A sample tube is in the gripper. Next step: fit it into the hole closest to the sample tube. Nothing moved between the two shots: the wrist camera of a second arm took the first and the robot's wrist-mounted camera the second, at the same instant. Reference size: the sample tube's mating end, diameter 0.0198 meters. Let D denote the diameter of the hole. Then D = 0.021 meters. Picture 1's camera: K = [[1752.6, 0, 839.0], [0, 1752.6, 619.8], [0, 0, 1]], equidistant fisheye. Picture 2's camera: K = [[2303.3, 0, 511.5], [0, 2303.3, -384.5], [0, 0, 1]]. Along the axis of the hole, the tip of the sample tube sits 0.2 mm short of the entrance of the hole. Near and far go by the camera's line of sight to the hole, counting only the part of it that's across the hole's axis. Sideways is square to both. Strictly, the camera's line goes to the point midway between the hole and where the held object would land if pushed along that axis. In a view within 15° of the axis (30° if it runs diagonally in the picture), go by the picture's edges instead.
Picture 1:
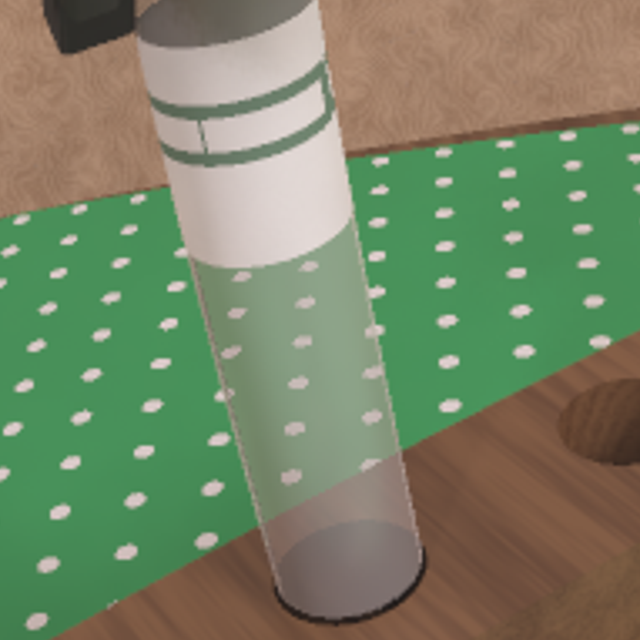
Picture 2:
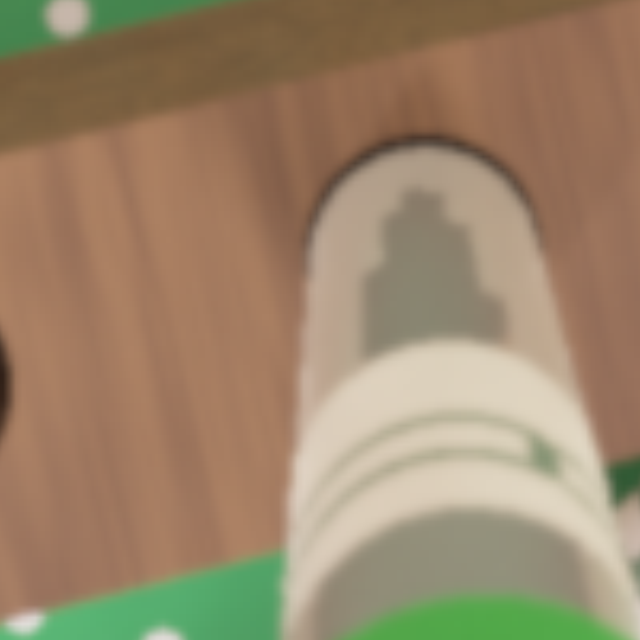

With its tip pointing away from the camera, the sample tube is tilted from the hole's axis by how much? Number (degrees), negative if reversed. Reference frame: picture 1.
0
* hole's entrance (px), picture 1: (349, 571)
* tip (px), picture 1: (350, 571)
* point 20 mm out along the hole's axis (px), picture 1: (320, 450)
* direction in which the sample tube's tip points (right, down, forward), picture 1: [0.01, 0.73, 0.69]
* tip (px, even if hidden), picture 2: (423, 258)
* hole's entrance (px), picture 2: (423, 253)
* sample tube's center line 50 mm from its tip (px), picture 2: (445, 475)
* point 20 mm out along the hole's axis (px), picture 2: (431, 324)
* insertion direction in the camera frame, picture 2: [-0.07, 0.00, 1.00]
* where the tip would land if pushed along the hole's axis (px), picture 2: (423, 257)
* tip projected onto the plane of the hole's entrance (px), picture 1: (350, 572)
